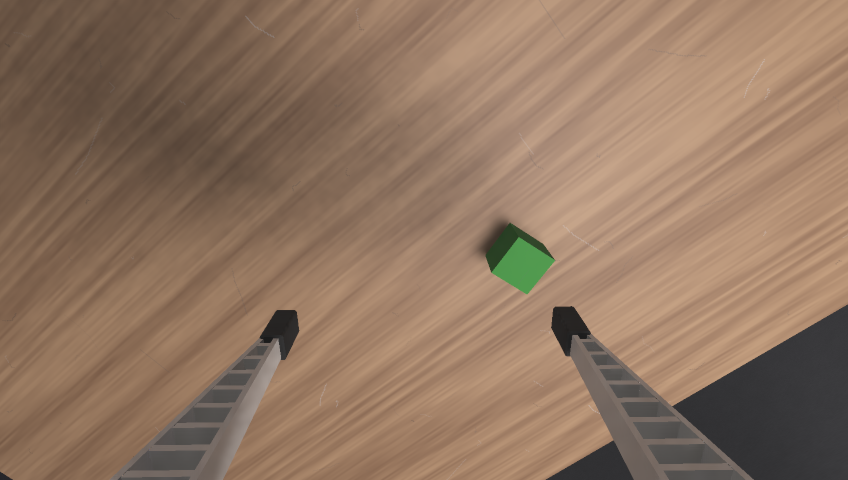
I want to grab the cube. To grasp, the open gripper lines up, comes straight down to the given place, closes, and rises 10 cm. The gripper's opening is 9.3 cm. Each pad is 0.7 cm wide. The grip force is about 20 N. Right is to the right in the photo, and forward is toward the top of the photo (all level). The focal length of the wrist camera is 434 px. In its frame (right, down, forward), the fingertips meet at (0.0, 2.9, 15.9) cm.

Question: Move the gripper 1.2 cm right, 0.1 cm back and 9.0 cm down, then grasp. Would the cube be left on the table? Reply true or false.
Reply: true
